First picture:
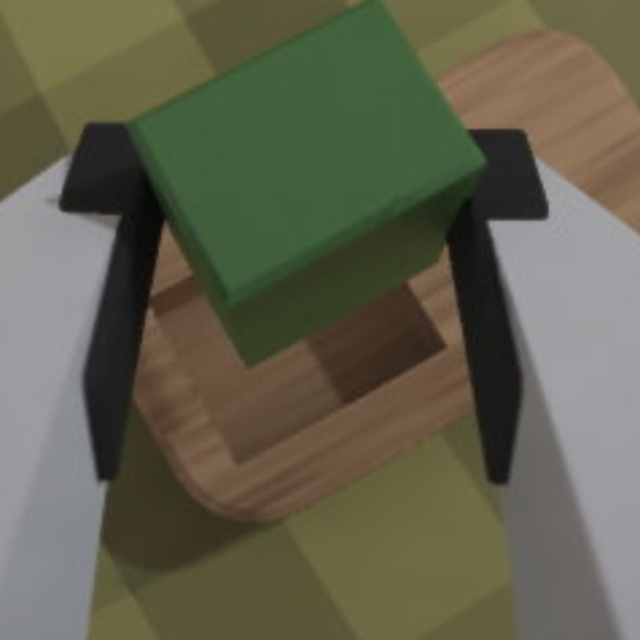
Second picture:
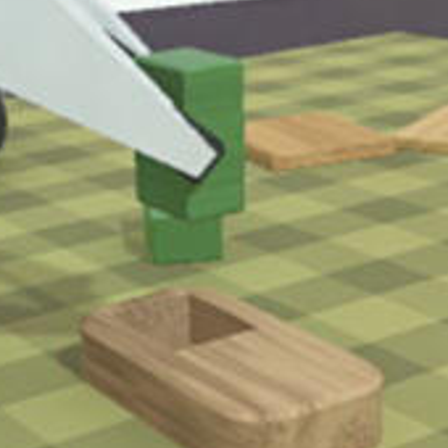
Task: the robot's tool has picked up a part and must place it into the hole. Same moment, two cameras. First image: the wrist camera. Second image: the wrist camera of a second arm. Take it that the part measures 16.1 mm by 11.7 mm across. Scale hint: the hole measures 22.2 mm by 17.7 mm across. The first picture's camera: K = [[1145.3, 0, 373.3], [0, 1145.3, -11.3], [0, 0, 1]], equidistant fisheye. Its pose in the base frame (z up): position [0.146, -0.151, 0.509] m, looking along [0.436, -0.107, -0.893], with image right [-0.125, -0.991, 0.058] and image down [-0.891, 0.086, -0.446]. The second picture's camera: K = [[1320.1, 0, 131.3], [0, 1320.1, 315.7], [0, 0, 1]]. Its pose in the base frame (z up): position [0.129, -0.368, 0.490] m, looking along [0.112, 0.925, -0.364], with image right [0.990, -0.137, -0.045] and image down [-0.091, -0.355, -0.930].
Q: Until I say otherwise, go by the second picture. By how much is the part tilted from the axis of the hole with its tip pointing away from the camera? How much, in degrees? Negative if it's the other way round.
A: 0
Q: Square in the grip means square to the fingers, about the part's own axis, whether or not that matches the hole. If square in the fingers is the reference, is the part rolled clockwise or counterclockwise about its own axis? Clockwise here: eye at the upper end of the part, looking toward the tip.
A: counterclockwise
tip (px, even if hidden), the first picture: (303, 251)
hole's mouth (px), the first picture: (295, 325)
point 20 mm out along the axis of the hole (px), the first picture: (293, 281)
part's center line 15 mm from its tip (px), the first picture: (304, 196)
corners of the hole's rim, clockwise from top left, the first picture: (144, 299), (350, 189), (448, 347), (237, 467)
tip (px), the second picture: (190, 207)
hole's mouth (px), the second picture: (181, 320)
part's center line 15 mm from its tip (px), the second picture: (187, 121)
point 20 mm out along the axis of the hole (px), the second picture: (178, 213)
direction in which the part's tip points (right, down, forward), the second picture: [0.04, 0.93, 0.37]
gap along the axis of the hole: 21.1 mm
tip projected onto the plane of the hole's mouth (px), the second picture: (193, 321)
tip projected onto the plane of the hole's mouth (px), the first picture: (303, 303)
